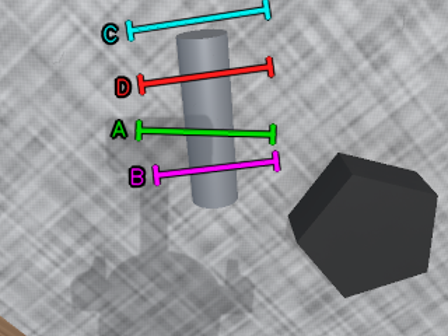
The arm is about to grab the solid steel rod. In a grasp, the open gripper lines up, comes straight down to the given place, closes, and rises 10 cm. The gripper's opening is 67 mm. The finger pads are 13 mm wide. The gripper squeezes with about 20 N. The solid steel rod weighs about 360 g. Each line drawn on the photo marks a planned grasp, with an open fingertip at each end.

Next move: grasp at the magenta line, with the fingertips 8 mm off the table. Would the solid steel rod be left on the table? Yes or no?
No
